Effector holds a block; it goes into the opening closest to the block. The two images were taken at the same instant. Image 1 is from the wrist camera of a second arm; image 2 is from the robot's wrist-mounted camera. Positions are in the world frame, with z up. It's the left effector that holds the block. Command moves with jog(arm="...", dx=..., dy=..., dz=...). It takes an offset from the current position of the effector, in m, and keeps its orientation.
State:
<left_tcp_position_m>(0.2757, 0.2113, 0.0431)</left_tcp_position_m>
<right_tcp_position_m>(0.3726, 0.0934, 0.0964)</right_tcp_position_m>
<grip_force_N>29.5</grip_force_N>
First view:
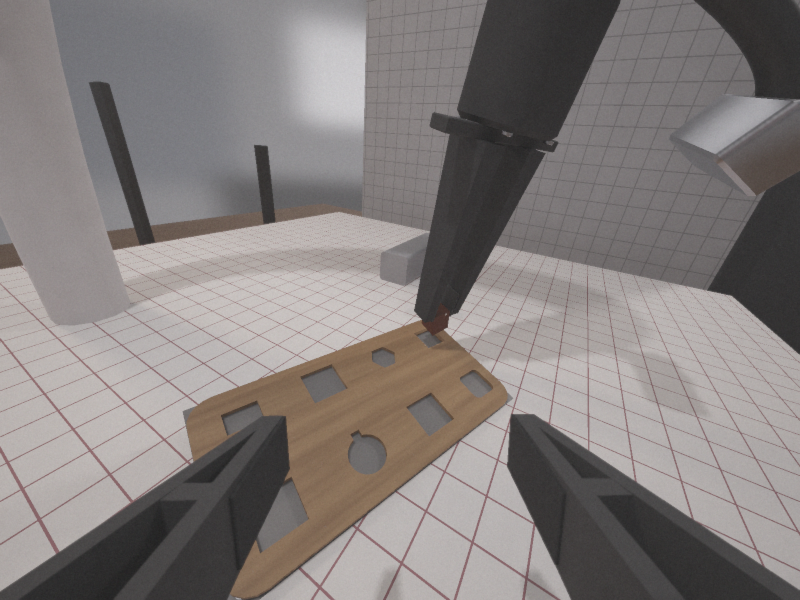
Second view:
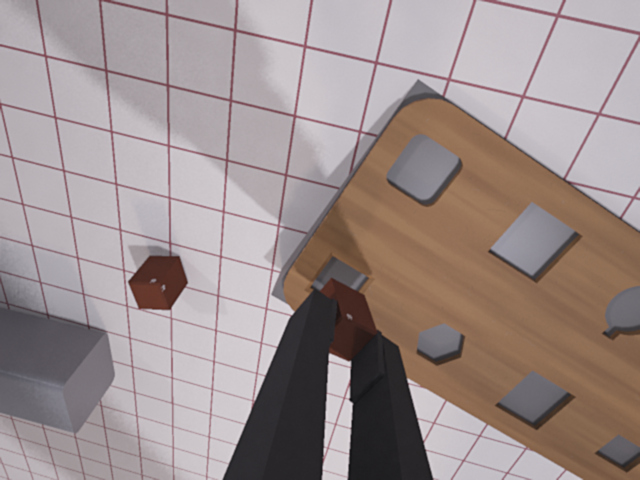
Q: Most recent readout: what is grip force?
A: 29.5 N
